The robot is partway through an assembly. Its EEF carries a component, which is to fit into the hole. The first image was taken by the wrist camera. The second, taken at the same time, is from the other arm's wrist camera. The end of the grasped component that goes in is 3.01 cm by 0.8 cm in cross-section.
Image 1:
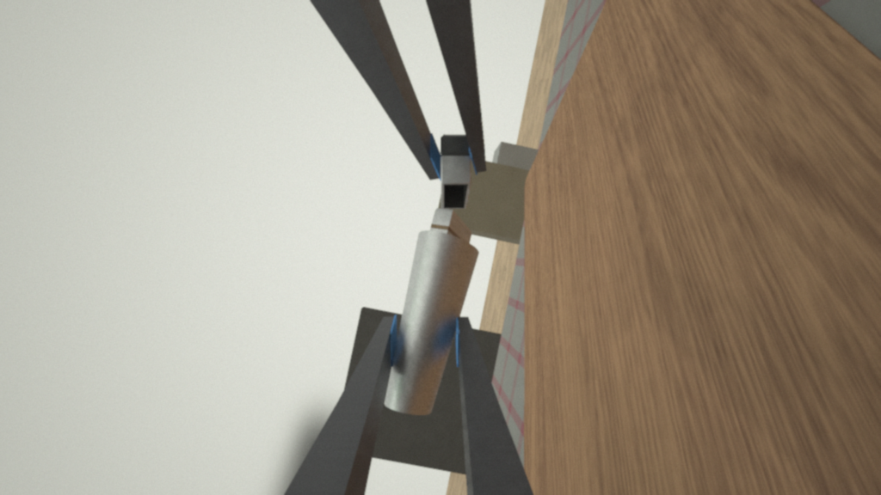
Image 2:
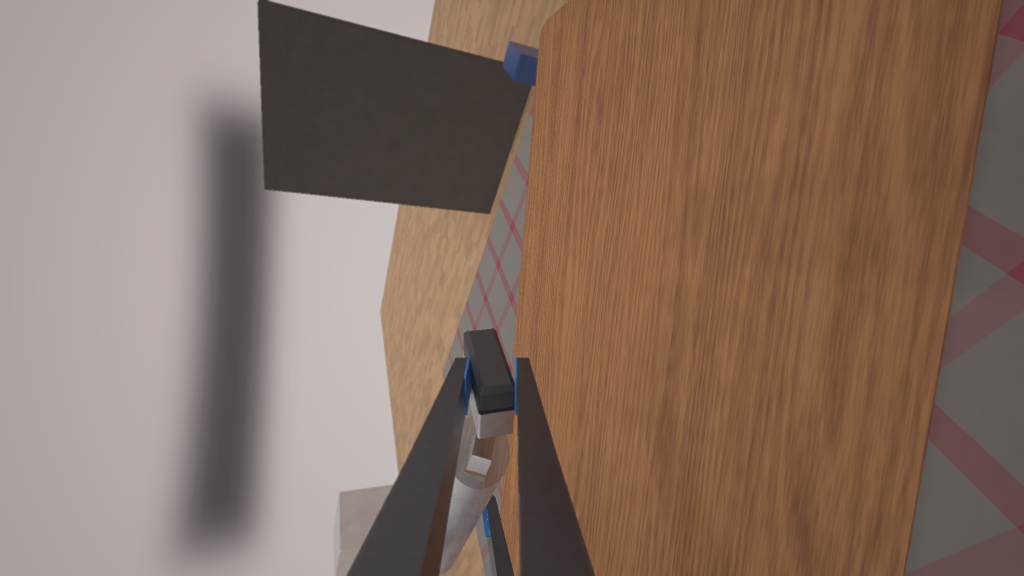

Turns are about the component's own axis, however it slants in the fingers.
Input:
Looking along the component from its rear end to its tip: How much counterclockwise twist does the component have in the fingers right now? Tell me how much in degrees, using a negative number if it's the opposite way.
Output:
20

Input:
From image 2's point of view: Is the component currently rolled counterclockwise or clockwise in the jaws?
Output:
clockwise

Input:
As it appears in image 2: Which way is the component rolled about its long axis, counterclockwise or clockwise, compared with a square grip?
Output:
clockwise

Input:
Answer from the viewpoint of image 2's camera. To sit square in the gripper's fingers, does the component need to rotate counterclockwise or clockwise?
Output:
counterclockwise
